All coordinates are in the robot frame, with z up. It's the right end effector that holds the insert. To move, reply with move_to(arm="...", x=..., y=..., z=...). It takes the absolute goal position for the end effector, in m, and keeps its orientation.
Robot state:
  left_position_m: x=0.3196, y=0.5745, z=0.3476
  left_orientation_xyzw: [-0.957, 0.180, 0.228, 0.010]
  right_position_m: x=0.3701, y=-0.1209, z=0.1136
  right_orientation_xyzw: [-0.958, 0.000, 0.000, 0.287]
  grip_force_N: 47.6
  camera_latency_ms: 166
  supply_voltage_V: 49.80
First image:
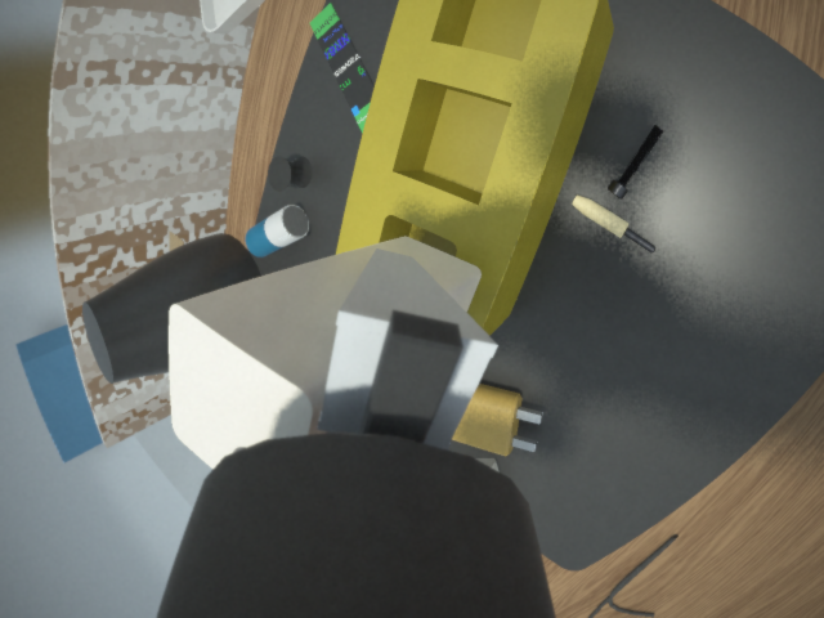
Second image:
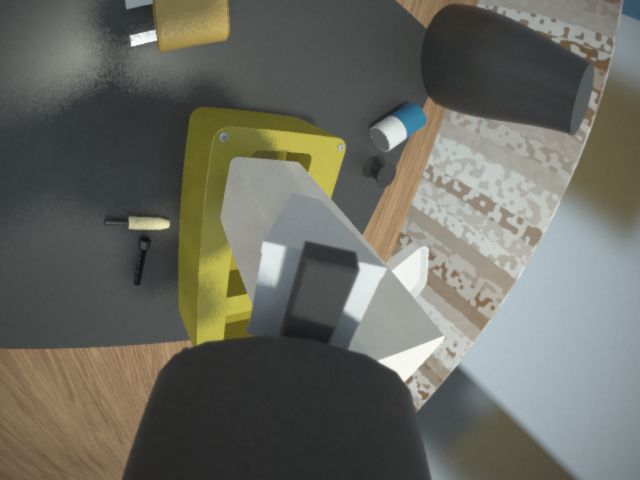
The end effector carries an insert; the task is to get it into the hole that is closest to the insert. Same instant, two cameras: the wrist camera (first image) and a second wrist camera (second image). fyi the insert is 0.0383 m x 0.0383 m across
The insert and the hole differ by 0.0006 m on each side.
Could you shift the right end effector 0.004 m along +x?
move_to(arm="right", x=0.3741, y=-0.1209, z=0.1136)
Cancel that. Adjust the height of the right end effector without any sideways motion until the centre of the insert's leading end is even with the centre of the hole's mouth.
move_to(arm="right", x=0.3701, y=-0.1209, z=0.1000)
